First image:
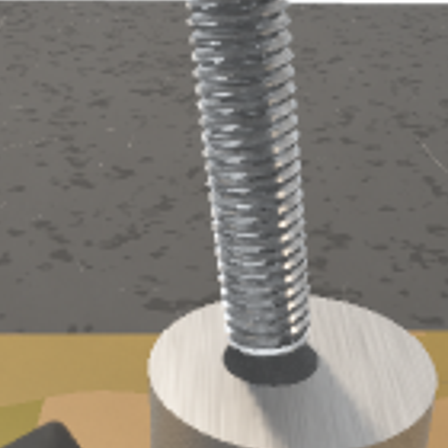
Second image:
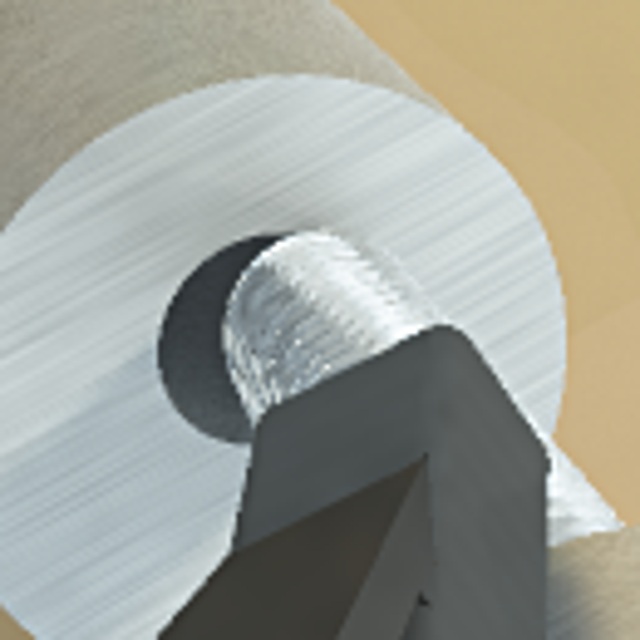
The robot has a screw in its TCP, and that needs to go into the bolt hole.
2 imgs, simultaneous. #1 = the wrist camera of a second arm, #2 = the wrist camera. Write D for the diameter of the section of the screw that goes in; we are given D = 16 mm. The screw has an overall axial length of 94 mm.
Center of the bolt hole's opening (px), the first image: (270, 358)
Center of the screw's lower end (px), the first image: (268, 334)
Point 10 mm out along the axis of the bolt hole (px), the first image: (272, 311)
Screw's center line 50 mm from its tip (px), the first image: (243, 67)
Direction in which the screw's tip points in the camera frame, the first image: [0.11, 0.86, 0.50]
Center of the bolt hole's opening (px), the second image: (266, 339)
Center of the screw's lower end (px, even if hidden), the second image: (318, 324)
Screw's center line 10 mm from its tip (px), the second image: (342, 360)
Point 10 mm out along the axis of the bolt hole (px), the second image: (294, 388)
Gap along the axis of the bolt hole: 2.7 mm
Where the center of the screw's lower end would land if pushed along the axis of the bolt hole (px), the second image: (310, 312)
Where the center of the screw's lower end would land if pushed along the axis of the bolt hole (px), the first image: (268, 346)
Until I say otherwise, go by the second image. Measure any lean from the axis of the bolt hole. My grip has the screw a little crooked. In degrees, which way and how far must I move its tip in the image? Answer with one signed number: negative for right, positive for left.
4°
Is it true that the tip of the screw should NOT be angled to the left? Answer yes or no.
no
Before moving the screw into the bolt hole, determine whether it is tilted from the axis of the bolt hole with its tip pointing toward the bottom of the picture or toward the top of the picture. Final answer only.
Down
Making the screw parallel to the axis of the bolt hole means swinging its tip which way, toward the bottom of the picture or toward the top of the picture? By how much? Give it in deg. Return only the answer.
Up, 6°
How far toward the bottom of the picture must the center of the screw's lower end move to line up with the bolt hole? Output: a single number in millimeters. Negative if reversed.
1.7
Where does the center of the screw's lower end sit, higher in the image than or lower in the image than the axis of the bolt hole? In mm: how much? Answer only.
Higher, 1.7 mm
